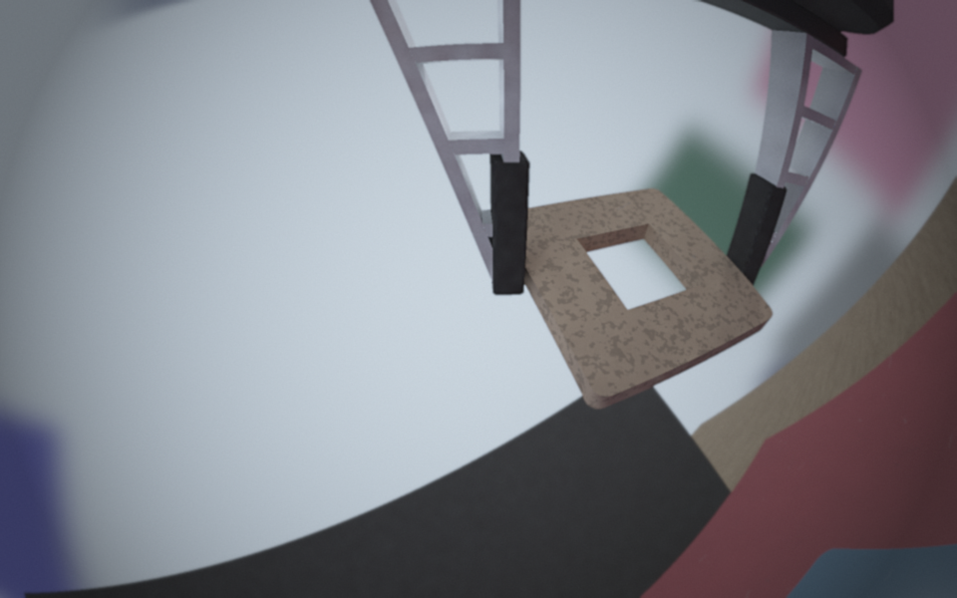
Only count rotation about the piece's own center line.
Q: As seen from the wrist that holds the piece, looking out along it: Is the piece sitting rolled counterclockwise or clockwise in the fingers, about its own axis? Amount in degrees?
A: 15° counterclockwise
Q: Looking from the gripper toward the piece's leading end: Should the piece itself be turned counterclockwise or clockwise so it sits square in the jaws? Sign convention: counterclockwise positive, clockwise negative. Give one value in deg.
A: -15
